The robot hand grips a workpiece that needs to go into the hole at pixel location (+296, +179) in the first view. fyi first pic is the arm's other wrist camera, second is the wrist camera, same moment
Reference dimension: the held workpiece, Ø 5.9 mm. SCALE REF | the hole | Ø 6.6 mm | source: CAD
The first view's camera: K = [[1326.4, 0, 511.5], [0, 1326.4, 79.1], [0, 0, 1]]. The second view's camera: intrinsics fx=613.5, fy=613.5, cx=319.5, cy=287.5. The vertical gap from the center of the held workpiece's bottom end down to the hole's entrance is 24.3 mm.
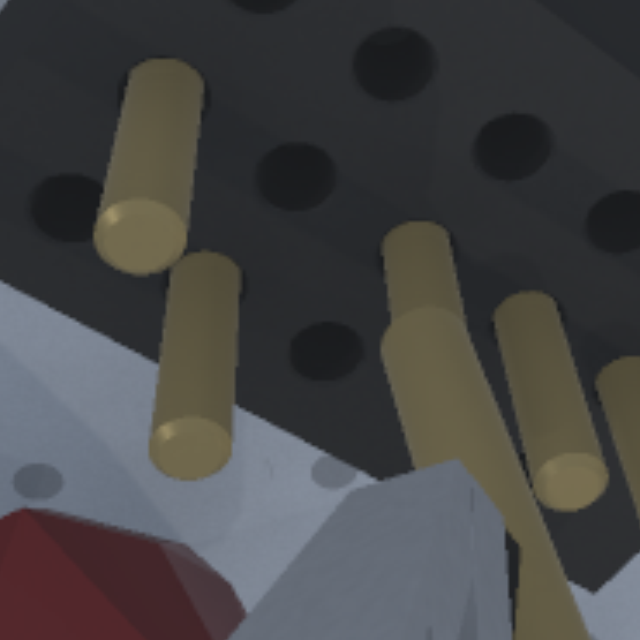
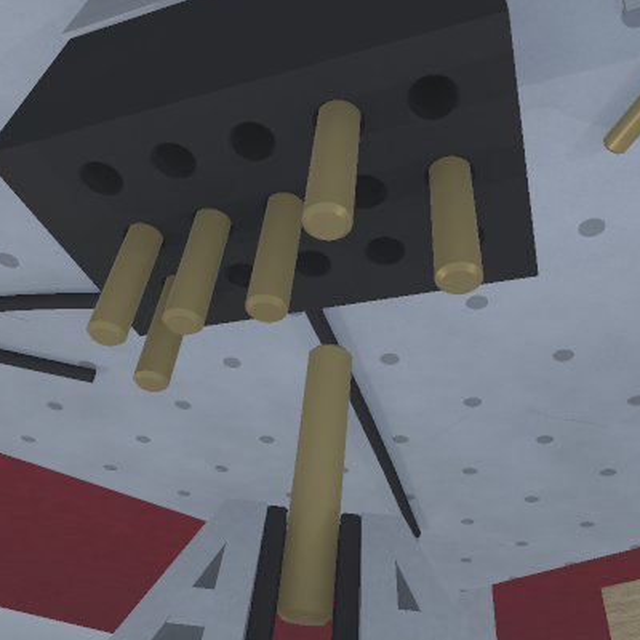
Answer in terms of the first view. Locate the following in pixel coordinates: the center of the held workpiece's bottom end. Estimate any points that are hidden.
(422, 338)

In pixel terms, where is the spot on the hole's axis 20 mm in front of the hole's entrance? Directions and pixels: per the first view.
(299, 325)

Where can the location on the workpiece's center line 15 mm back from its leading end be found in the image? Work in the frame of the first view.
(473, 485)

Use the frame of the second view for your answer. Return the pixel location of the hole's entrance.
(364, 193)

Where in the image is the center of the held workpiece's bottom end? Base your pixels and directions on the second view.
(331, 351)

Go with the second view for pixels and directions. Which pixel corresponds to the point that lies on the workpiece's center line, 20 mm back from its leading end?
(315, 501)

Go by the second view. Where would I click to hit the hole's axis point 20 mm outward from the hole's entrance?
(358, 292)

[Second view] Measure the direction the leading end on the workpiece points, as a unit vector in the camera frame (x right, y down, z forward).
[0.10, -0.81, 0.57]

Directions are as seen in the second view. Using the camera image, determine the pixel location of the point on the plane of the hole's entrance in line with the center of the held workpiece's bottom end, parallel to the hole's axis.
(342, 229)

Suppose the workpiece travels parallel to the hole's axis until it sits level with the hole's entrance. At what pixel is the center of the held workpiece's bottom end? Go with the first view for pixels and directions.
(394, 160)

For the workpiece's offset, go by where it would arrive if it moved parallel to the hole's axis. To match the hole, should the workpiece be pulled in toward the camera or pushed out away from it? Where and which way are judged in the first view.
Pushed out

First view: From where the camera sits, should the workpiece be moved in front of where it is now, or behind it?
behind

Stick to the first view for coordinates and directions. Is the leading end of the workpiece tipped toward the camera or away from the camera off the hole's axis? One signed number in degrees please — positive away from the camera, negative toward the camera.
2

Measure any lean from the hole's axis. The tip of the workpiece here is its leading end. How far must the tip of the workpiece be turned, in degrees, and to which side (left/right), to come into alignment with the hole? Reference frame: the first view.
6 degrees, right

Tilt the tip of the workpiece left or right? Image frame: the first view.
Right
